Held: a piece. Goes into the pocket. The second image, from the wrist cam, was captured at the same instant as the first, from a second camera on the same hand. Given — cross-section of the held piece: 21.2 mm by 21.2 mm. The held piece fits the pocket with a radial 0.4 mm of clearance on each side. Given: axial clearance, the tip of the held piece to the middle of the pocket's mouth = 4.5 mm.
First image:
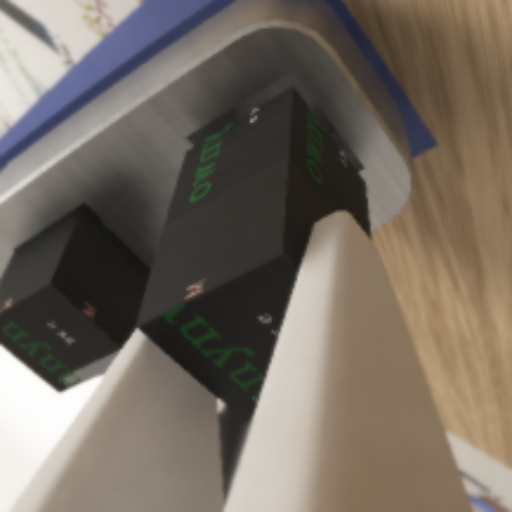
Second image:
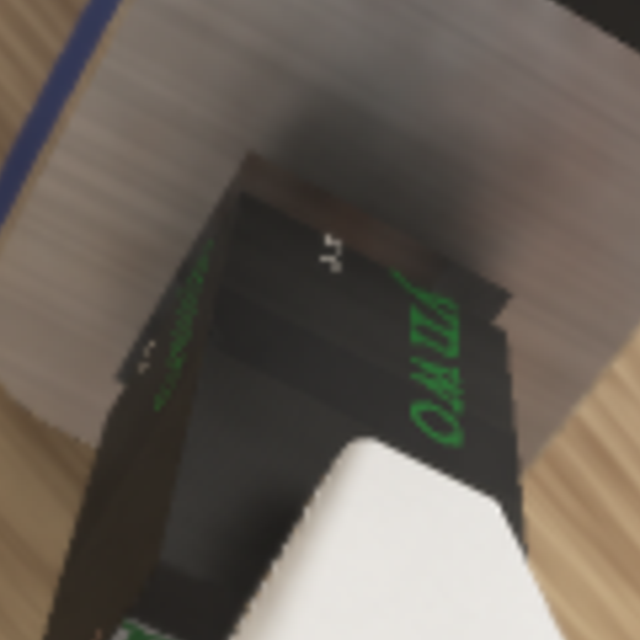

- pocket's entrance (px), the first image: [276, 152]
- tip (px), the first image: [276, 166]
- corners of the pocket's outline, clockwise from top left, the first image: [185, 137], [292, 70], [365, 168], [261, 224]
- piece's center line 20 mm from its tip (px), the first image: [269, 242]
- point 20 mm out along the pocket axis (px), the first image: [269, 224]
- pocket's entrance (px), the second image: [308, 337]
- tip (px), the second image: [301, 372]
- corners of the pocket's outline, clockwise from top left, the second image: [249, 150], [514, 294], [361, 502], [113, 379]
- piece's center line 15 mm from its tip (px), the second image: [287, 495]
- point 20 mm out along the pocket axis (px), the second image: [290, 495]
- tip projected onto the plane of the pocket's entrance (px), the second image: [305, 340]
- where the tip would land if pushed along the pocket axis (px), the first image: [277, 151]
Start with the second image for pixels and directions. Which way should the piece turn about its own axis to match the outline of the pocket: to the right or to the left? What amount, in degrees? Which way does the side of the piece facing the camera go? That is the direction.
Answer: 0°
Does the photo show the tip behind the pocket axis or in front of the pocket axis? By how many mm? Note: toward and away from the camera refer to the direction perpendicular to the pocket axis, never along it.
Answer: 0.3 mm behind
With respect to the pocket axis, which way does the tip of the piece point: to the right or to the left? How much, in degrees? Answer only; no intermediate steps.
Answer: 0°
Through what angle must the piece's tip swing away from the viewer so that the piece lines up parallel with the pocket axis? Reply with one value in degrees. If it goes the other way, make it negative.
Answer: 0
